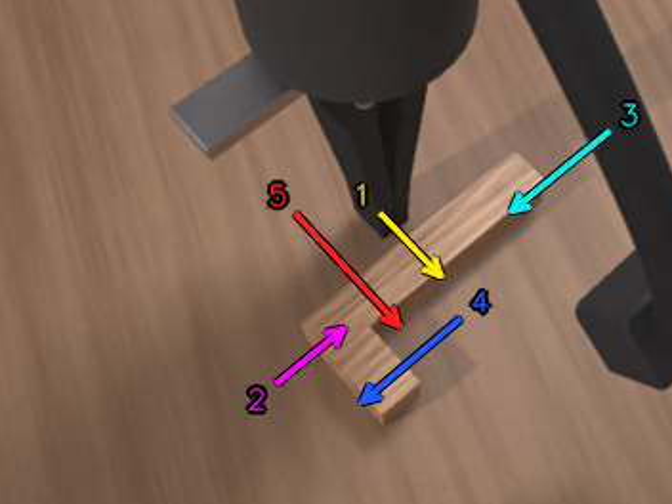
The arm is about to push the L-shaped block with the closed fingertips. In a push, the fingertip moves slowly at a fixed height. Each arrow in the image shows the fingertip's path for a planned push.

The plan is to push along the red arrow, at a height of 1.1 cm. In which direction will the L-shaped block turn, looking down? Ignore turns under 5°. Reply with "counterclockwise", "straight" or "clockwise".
counterclockwise
